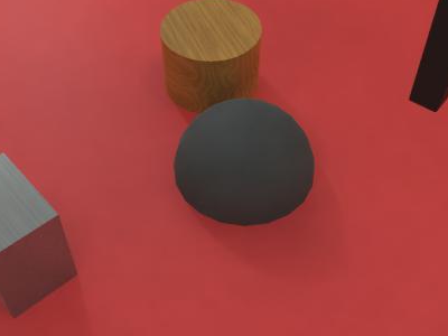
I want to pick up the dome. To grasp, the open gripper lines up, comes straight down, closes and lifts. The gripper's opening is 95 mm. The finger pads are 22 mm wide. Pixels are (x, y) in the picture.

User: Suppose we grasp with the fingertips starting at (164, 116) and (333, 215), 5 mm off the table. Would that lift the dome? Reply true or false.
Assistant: true
